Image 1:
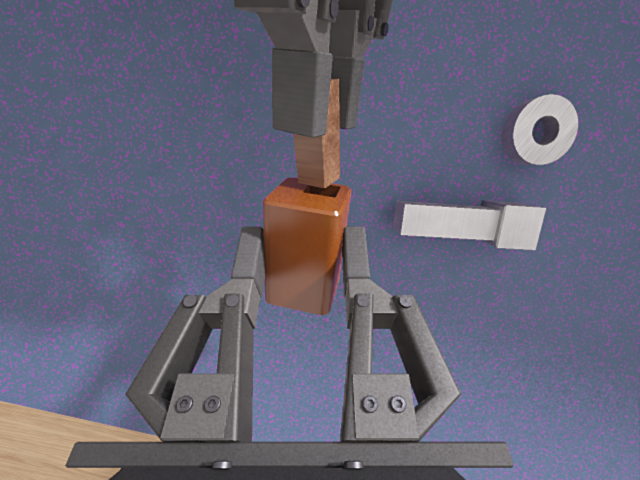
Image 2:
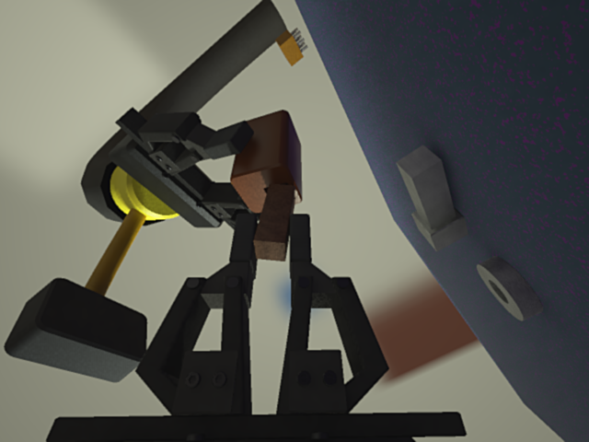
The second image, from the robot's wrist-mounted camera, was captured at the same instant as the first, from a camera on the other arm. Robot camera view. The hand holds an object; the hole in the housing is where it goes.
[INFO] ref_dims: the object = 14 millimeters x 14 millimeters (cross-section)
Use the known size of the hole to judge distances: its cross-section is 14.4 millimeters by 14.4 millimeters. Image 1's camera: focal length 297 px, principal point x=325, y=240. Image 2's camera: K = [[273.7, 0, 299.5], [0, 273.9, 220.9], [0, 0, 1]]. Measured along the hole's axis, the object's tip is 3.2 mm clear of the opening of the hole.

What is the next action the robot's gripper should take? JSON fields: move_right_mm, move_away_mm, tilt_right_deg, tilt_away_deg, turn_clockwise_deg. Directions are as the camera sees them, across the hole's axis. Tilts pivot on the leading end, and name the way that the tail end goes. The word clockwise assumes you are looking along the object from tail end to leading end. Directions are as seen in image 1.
{"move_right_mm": 1.7, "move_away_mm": -2.9, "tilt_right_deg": 7, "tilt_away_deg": 3, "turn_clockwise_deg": -19}

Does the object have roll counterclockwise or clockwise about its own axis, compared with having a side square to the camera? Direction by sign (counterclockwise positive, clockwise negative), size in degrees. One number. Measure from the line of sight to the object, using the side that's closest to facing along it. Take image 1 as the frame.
-33
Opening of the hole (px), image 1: x=322, y=189
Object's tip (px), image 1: x=319, y=179
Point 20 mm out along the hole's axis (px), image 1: x=326, y=142
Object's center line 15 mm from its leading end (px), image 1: x=317, y=145
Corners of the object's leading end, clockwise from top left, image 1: x=297, y=182, x=314, y=172, x=340, y=176, x=324, y=188
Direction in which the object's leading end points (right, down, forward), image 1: [0.04, 0.83, 0.55]
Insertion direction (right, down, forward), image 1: [-0.09, 0.86, 0.50]
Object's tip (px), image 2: x=282, y=194
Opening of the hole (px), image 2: x=279, y=194
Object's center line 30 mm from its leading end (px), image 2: x=273, y=236
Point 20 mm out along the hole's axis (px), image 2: x=278, y=221
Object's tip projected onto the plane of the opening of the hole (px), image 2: x=282, y=190
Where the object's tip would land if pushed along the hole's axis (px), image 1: x=318, y=186

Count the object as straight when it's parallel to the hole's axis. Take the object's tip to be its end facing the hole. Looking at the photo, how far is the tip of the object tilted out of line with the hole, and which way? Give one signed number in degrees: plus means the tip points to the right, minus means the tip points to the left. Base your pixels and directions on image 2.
7°

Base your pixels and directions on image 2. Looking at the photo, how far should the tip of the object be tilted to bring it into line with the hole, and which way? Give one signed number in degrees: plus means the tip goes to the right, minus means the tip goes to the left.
-7°
